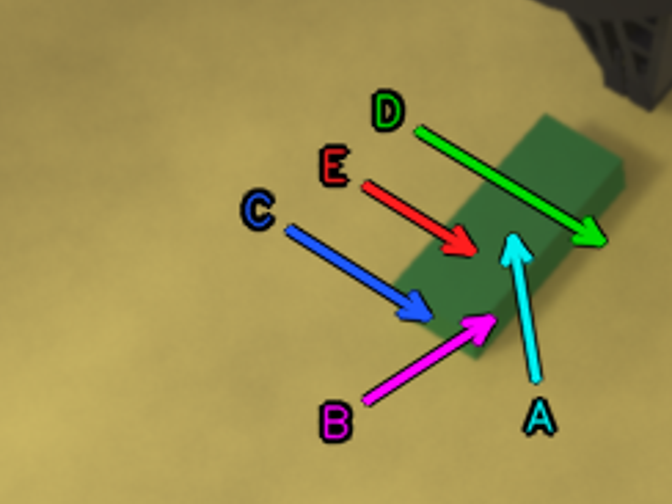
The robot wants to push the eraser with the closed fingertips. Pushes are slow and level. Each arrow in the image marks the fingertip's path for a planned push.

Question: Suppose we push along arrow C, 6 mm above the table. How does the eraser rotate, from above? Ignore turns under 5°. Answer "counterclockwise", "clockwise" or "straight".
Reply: counterclockwise
